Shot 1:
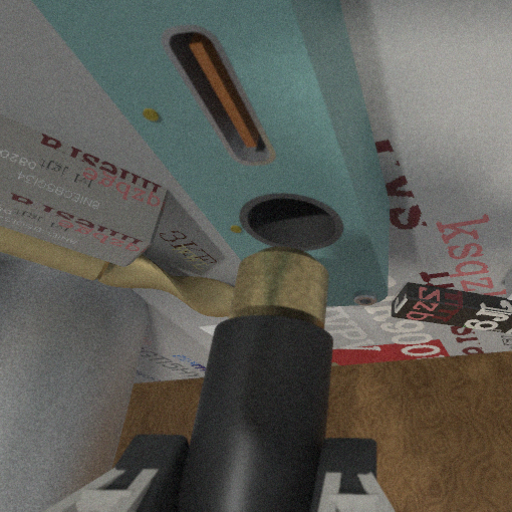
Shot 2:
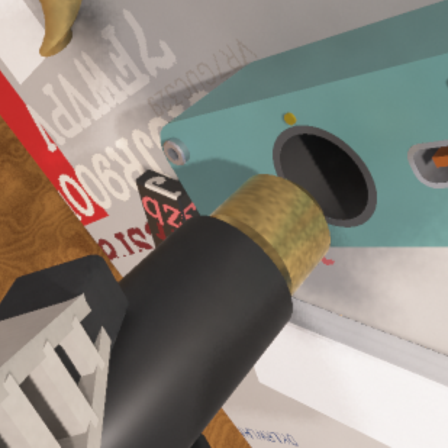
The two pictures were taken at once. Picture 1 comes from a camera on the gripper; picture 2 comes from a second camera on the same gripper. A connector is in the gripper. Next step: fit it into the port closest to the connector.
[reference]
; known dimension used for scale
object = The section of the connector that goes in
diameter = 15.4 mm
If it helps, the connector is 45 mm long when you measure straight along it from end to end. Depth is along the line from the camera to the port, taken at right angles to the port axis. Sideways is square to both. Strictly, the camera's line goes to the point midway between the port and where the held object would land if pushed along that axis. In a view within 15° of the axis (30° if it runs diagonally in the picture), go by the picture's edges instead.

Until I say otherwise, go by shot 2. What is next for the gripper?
It's lined up and straight, so guide it straight in.
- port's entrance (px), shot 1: (292, 224)
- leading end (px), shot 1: (286, 262)
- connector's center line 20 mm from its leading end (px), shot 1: (269, 375)
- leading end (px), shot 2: (293, 208)
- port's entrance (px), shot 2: (322, 177)
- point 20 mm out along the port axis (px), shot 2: (243, 263)
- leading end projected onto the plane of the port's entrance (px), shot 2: (322, 177)
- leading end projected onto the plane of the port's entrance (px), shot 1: (291, 224)
